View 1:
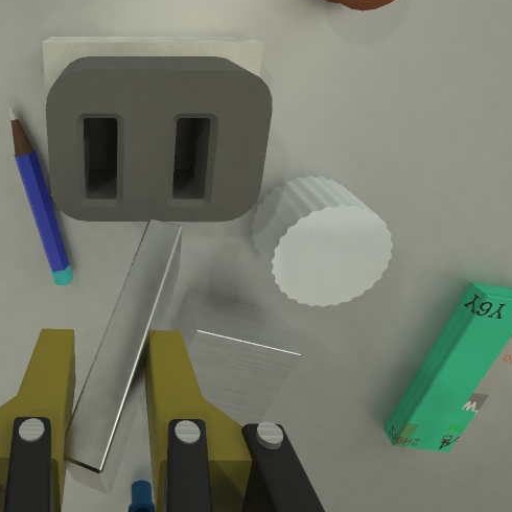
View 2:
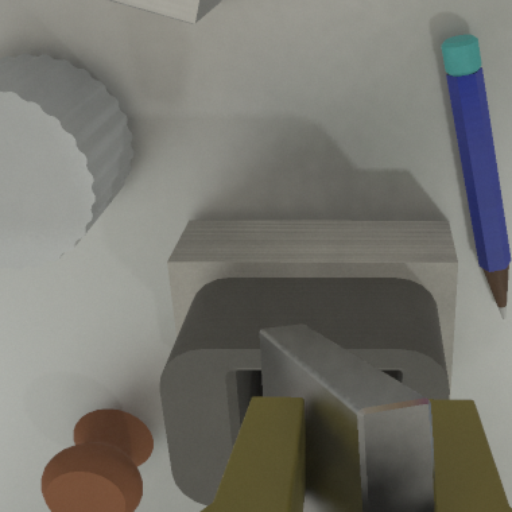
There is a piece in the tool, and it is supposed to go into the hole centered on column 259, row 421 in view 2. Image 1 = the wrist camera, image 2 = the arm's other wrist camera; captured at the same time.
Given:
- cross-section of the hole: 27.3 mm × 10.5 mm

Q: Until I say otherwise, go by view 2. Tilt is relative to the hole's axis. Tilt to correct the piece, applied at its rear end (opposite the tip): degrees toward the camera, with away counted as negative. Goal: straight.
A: -29°
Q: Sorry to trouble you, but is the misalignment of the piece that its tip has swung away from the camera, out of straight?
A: Yes
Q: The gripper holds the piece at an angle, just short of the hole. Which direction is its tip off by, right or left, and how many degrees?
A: Left, 15 degrees
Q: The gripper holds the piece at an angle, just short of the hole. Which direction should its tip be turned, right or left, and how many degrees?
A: Right, 15 degrees
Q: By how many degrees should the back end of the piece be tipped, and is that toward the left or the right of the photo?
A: 15°, toward the left.
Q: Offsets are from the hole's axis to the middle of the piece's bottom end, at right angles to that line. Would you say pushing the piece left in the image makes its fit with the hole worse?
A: No
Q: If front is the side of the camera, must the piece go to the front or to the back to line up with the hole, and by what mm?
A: To the back, 23 mm.
